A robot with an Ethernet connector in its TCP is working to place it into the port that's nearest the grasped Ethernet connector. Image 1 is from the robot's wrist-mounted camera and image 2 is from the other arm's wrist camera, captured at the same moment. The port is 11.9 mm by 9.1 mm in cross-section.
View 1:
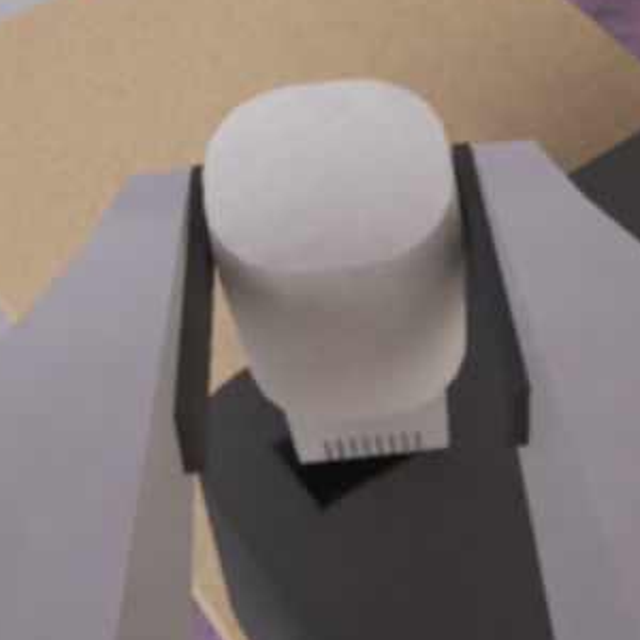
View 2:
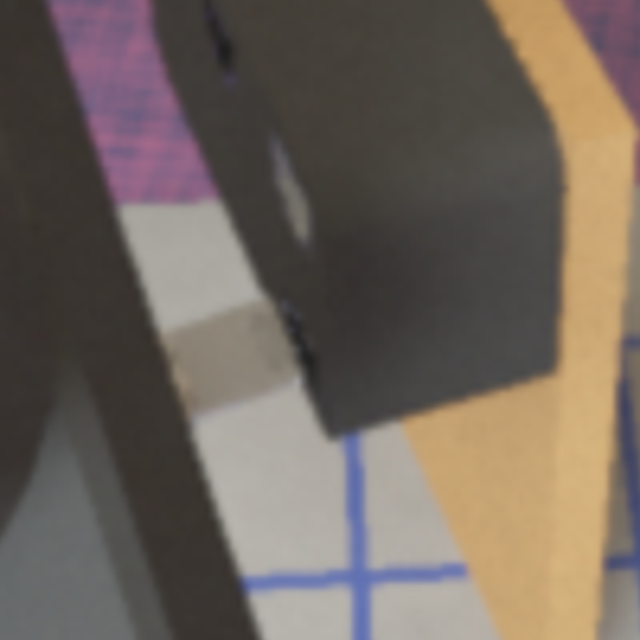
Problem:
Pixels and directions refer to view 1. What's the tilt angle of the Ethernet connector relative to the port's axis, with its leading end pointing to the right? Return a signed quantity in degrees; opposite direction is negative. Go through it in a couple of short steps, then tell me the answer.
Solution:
Leading end at (371, 416)
30 mm back along its center line: (334, 216)
If it were straight, that would be at (371, 180)
The difference has a component of 36.7 px to the left
At about 16.57 px/mm, that's 36.7 / 16.57 = 2.2 mm
Its back end leans asin(2.2 / 30) = 4° that way, so its leading end points to the right
Answer: 4
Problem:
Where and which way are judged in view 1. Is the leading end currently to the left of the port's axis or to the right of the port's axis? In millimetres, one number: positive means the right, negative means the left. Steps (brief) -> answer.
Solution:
Leading end at (371, 416), port at (358, 439)
Gap along the axis ≈ 2.4 mm
Pushed straight in, it lands at (371, 430)
Its miss has a component of 12.9 px to the right
Scale that way ≈ 12.33 px/mm
Offset = 12.9 / 12.33 = 1.0 mm
Answer: 1.0
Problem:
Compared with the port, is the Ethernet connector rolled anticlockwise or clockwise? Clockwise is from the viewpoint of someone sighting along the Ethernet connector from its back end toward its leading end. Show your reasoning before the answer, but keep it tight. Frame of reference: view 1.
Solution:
Across its leading end, its midline runs from (299, 424) to (443, 409)
Matched to the port, that would run from (312, 458) to (429, 376)
So it's rolled about 31° clockwise
Answer: Clockwise
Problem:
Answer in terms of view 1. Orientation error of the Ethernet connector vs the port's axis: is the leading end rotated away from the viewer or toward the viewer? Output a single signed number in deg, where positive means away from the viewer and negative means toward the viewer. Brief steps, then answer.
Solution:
If it were straight, the Ethernet connector would be seen about 28° from end-on
It's seen about 24° from end-on
Its back end leans 28 - 24 = 4° toward the viewer, so its leading end points away from the viewer
Answer: 4
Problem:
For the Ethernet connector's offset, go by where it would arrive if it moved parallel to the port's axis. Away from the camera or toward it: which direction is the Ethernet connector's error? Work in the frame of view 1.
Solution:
Away from the camera.
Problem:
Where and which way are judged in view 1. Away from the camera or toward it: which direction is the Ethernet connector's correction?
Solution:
Toward the camera.
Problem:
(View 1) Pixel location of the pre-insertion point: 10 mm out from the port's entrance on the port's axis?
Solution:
(357, 377)
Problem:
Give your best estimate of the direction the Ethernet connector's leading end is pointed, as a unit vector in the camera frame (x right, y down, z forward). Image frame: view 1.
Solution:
[0.09, 0.49, 0.87]
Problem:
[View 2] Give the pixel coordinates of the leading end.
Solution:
(281, 341)
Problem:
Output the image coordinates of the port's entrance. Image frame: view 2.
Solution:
(301, 343)
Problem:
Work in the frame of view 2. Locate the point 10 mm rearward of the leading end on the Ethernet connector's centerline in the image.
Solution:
(211, 366)
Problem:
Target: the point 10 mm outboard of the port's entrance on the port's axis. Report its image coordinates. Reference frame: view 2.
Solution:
(228, 363)
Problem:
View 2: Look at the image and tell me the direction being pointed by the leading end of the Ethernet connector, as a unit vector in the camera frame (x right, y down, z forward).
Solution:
[0.87, -0.33, 0.36]
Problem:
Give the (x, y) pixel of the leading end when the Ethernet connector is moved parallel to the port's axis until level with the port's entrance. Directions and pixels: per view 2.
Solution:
(298, 336)
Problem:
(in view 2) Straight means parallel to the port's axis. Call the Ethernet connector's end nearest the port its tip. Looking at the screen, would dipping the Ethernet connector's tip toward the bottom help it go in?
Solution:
Yes
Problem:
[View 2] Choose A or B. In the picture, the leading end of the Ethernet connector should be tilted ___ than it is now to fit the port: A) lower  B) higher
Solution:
A
